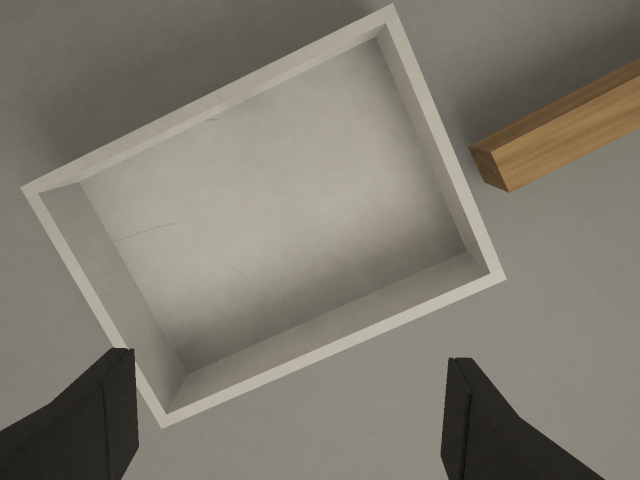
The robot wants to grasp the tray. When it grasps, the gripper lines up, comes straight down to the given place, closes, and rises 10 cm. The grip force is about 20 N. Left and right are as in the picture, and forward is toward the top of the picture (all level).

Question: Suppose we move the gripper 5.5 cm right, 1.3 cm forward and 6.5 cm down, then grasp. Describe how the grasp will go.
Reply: The fingers miss it, and close on air.

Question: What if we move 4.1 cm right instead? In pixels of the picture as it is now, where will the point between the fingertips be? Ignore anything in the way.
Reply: (501, 403)

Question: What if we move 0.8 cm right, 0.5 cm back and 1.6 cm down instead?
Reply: (328, 389)
